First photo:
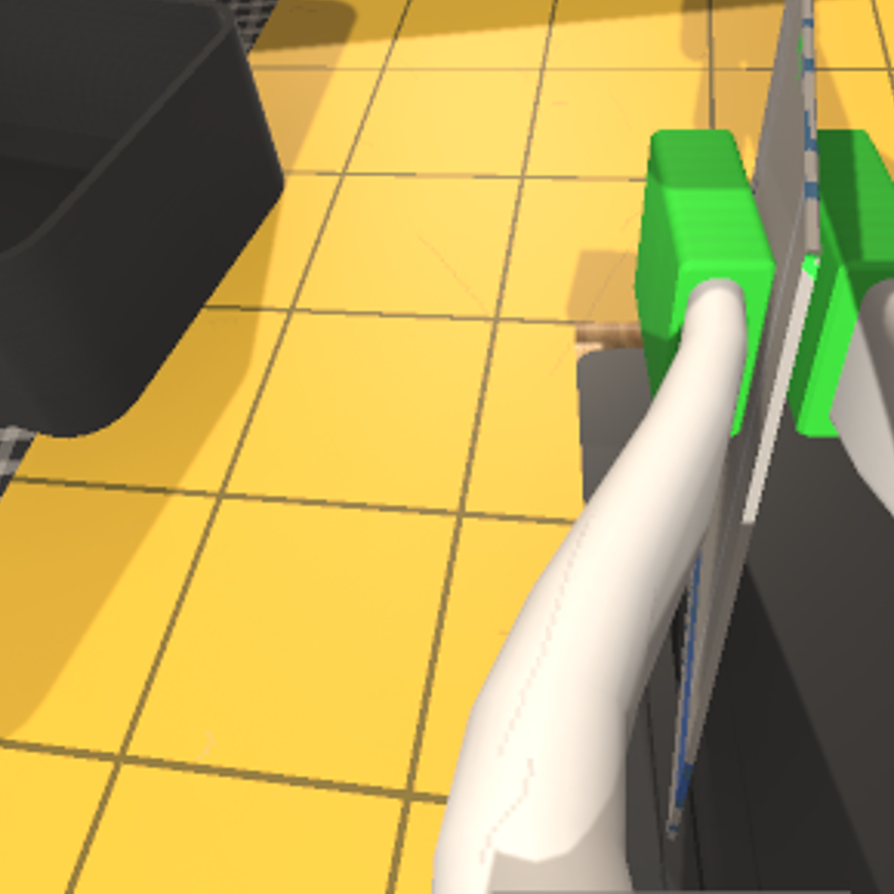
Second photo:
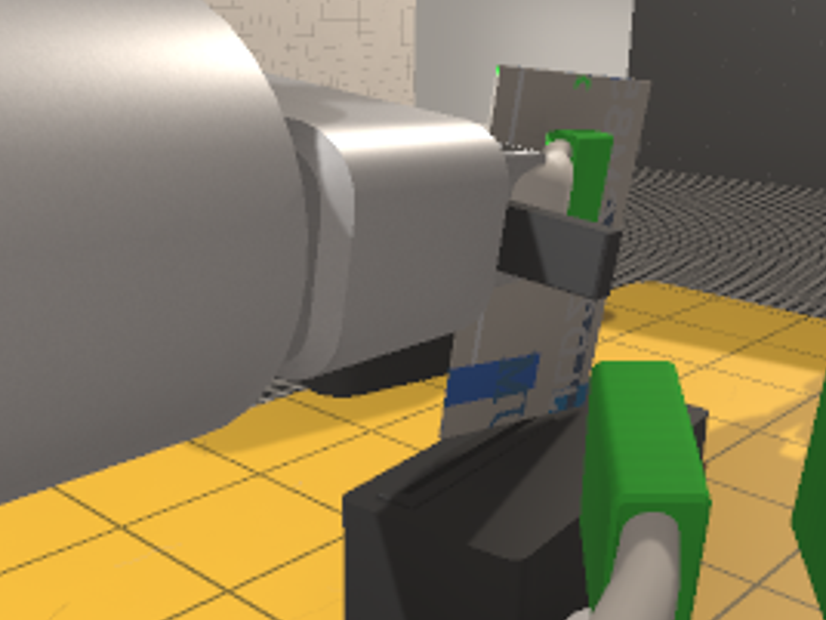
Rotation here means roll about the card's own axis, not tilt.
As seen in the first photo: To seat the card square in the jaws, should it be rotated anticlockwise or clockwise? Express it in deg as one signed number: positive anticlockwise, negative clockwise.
+13.2

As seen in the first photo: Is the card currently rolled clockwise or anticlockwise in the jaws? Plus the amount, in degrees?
Clockwise, 13.2 deg
